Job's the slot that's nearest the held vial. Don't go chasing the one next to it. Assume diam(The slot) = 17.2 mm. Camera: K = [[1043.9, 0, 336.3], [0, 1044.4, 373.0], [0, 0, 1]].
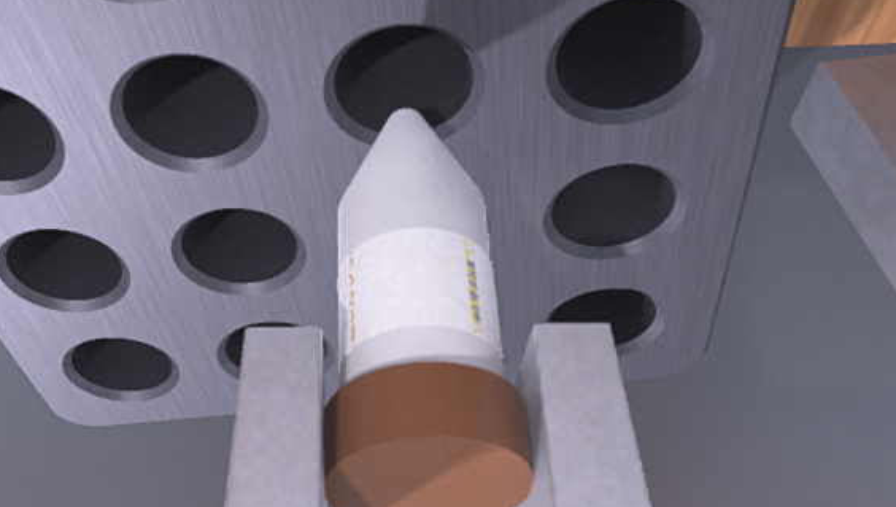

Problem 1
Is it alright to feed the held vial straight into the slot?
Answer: Yes. It's lined up and straight, so slide it straight in.
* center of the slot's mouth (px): (404, 90)
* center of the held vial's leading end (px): (405, 121)
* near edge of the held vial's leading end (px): (404, 108)
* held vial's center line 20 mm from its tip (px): (413, 250)
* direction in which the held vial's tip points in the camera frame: [-0.01, -0.83, 0.55]
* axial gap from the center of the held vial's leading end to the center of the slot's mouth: 5.2 mm
